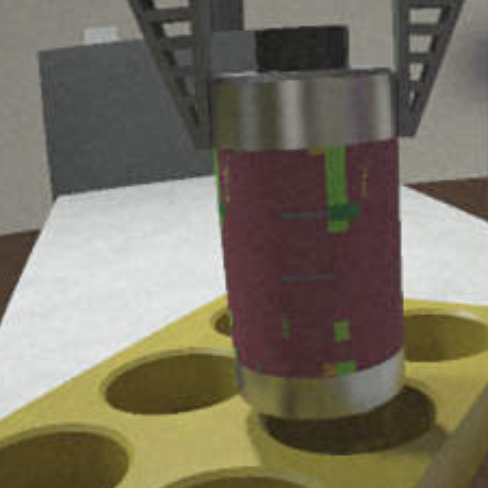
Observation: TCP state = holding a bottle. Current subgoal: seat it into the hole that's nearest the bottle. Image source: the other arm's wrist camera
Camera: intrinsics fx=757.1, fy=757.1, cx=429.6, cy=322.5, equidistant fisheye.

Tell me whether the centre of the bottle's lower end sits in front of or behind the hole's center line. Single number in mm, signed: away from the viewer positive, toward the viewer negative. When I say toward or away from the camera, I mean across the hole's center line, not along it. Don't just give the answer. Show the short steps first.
Leading end at [321, 385], hole at [350, 408]
Gap along the axis ≈ 7.5 mm
Pushed straight in, it lands at [323, 407]
Its miss has a component of 3.2 px away from the viewer
Scale that way ≈ 1.4 px/mm
Offset = 3.2 / 1.4 = 2.3 mm
Final answer: 2.3

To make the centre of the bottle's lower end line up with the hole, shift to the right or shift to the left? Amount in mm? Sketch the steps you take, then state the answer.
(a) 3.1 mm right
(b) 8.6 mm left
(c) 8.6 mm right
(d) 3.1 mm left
Leading end at [321, 385], hole at [350, 408]
Gap along the axis ≈ 7.5 mm
Pushed straight in, it lands at [323, 407]
Its miss has a component of 27.1 px to the left
Scale that way ≈ 3.14 px/mm
Offset = 27.1 / 3.14 = 8.6 mm
Final answer: c

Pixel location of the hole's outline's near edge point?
[355, 451]

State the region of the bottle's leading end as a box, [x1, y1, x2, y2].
[245, 355, 399, 421]

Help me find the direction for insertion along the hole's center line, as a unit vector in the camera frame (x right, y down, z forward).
[0.02, 0.94, 0.35]

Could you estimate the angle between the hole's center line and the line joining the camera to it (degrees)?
63

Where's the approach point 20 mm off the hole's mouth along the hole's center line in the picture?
[347, 350]

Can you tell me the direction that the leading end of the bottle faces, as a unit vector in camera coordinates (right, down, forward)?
[0.02, 0.94, 0.35]

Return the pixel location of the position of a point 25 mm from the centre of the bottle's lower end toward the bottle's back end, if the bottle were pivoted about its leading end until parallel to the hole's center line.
[316, 310]
